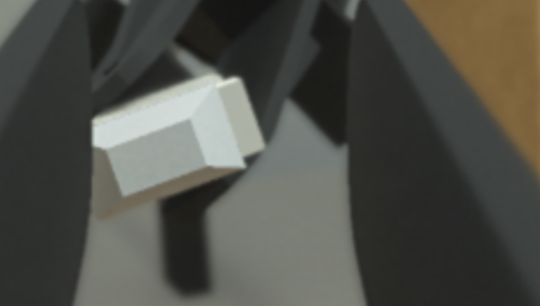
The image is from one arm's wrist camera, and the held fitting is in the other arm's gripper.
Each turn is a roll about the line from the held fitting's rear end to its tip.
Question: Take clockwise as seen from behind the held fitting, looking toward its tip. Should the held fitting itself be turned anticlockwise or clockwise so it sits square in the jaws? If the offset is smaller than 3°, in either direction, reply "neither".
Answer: Clockwise
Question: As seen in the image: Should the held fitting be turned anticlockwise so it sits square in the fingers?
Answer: Yes
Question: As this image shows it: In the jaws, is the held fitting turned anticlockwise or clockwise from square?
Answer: Clockwise
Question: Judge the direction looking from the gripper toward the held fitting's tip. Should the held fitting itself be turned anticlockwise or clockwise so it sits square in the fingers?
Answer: Clockwise
